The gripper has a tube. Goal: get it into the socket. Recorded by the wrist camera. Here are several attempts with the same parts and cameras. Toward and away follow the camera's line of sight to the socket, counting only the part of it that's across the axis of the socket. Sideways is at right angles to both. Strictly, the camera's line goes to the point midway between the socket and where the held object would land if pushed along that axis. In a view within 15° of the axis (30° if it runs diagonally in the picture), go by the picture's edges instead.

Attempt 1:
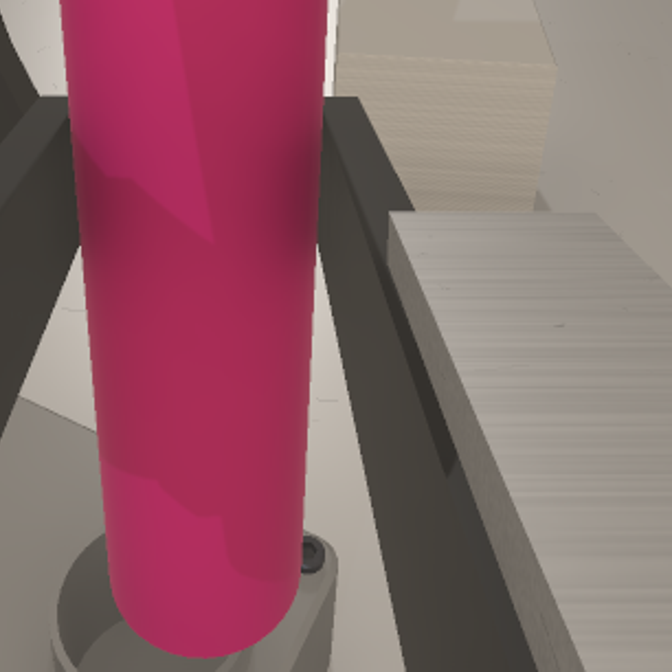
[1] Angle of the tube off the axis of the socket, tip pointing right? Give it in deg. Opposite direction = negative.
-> 0

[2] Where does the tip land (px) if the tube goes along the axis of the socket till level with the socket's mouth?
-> (206, 600)

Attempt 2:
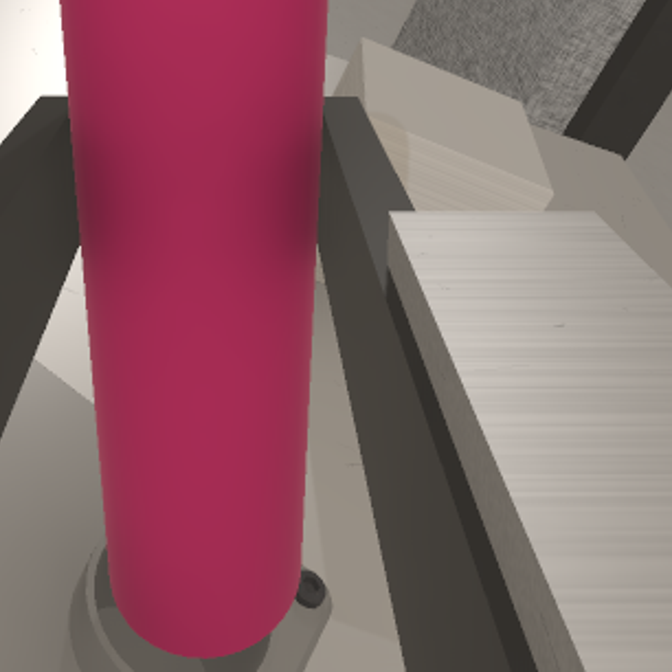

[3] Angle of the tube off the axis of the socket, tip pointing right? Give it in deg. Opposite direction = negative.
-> +19

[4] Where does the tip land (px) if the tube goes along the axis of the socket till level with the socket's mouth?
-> (184, 598)
